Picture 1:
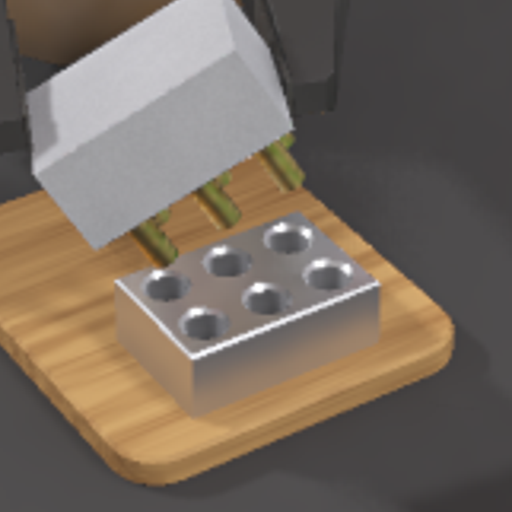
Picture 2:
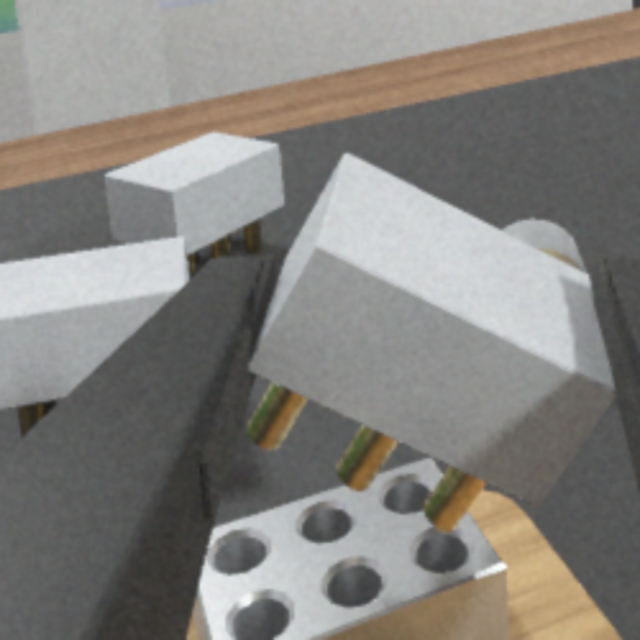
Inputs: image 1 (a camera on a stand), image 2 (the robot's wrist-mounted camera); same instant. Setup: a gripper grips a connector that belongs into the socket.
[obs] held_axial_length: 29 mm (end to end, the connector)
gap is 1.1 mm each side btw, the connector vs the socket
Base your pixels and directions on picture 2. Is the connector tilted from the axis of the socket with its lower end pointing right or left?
left

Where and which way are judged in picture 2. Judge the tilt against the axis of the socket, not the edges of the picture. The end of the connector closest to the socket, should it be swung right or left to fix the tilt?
It should be swung right.

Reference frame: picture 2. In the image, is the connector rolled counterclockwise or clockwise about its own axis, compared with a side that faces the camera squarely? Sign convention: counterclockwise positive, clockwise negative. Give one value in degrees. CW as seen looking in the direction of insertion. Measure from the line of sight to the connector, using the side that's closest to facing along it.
15.4

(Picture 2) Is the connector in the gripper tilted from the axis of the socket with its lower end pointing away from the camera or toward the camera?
away

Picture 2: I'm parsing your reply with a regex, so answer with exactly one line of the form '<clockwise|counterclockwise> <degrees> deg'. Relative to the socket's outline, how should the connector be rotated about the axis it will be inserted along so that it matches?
counterclockwise 24.1 deg

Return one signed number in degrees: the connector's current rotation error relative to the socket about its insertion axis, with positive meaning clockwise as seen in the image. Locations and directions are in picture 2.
24.1
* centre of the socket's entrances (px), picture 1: (247, 280)
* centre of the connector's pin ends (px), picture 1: (224, 200)
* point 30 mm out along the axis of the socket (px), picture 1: (247, 128)
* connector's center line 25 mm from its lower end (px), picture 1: (140, 91)
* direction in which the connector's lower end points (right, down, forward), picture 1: [0.53, 0.73, 0.43]
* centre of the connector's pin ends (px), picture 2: (358, 441)
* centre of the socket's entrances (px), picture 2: (339, 549)
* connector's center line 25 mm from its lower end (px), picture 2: (453, 289)
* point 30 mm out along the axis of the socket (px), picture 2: (322, 342)
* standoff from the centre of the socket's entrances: 16.1 mm
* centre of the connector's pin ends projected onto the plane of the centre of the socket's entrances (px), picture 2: (367, 550)
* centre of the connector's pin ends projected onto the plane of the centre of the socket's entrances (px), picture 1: (225, 280)

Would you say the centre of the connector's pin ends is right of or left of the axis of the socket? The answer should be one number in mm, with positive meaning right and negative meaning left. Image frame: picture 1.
-3.7

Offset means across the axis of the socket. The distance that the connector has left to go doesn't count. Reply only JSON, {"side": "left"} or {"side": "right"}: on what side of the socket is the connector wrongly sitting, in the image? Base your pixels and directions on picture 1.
{"side": "left"}
